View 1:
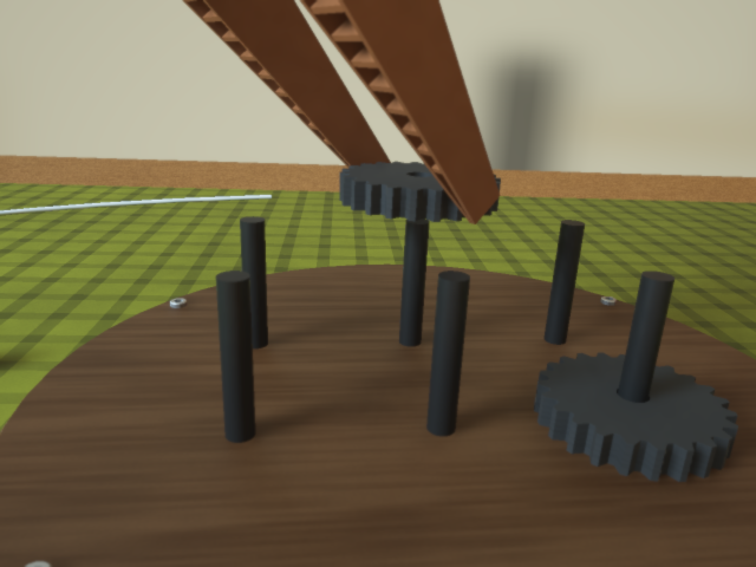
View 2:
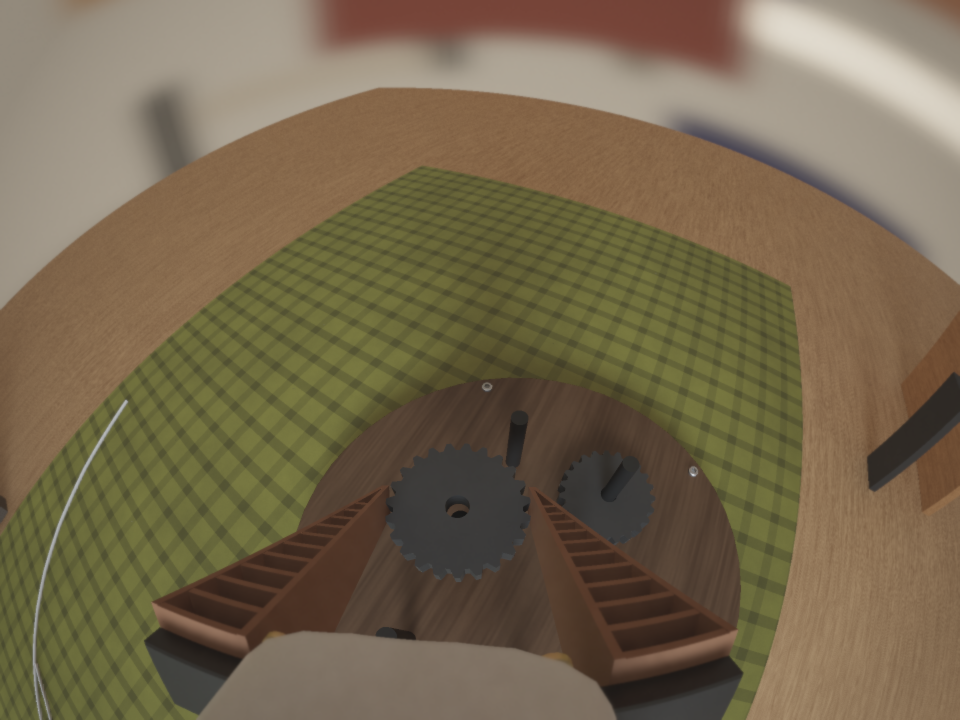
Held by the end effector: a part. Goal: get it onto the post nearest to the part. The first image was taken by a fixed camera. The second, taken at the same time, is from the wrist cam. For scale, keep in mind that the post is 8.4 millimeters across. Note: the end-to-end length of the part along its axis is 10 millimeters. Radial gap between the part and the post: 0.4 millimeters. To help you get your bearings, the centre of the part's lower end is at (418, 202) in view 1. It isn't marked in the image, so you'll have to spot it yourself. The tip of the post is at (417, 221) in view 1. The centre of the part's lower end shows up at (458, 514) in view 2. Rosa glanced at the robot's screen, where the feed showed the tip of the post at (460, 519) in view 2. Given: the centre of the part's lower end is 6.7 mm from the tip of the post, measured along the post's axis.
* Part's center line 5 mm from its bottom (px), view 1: (419, 187)
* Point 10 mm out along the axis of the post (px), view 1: (419, 192)
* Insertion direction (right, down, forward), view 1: [-0.04, 0.94, 0.35]
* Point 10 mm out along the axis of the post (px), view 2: (459, 512)
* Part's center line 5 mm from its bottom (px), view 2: (458, 510)
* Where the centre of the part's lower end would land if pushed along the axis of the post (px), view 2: (459, 519)
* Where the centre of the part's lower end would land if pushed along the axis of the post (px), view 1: (417, 220)
